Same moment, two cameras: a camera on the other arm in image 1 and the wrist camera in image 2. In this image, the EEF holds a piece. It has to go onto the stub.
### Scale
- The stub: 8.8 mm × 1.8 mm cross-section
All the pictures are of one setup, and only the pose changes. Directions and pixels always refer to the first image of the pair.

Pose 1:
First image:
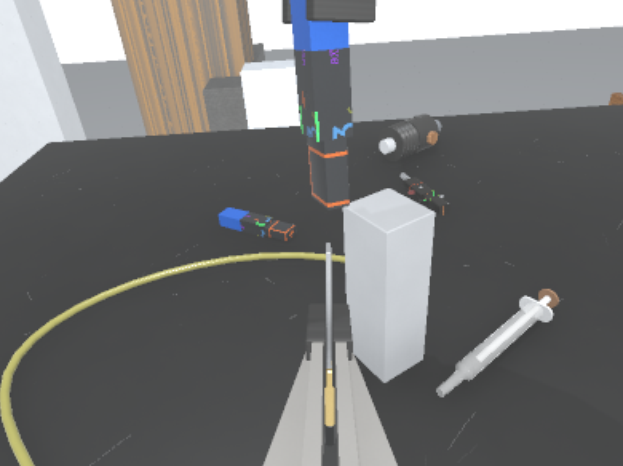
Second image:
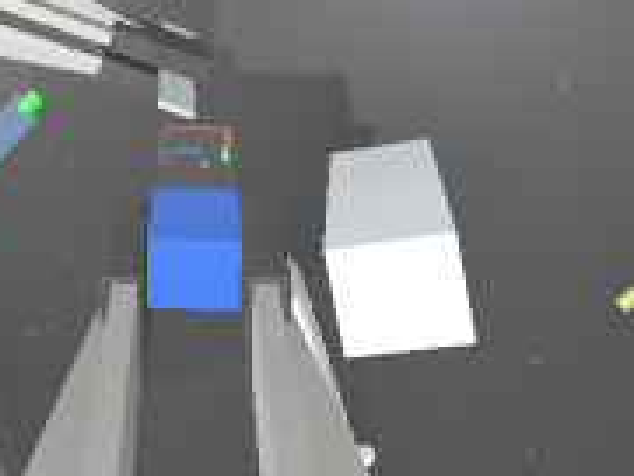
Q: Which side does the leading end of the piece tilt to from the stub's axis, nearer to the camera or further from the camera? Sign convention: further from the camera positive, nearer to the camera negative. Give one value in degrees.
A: 2.9
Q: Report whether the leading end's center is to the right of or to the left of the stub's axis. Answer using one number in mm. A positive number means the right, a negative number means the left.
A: 0.8
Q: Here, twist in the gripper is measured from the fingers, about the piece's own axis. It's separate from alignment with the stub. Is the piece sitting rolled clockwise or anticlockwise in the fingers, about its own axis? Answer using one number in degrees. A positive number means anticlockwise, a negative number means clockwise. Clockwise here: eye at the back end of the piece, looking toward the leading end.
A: 0.0
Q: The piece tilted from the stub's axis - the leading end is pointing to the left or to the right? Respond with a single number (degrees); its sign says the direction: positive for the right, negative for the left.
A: 3.0
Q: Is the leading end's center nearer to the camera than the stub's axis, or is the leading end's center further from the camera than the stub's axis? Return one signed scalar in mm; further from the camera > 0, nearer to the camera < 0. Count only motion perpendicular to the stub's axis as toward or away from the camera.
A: 5.2
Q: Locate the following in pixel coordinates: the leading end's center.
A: (330,201)
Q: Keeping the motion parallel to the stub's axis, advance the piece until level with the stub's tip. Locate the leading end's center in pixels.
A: (330,241)
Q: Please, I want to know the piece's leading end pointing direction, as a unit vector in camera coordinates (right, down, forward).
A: [0.07, 0.90, 0.42]

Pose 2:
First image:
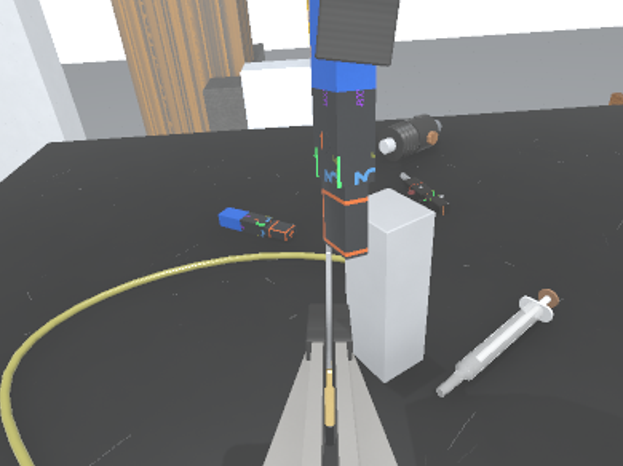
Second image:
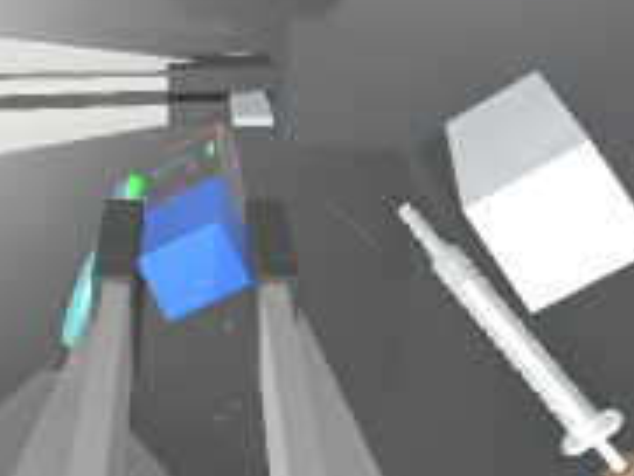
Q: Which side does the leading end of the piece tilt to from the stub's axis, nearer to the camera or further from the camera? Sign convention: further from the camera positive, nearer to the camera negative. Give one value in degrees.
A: 1.7
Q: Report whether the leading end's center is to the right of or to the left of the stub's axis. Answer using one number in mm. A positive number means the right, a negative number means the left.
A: 5.4
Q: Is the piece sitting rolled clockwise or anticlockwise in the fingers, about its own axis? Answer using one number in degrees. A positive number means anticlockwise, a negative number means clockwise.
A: 26.8
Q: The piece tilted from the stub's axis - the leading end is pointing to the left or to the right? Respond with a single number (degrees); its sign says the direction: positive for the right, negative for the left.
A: 1.1
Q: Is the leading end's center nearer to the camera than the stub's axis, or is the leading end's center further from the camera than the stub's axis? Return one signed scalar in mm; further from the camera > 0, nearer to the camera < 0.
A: -11.3
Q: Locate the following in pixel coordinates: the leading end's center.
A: (345,248)
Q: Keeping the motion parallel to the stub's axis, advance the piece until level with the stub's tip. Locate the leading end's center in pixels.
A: (345,261)
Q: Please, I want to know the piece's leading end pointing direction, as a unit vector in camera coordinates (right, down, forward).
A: [0.03, 0.92, 0.40]
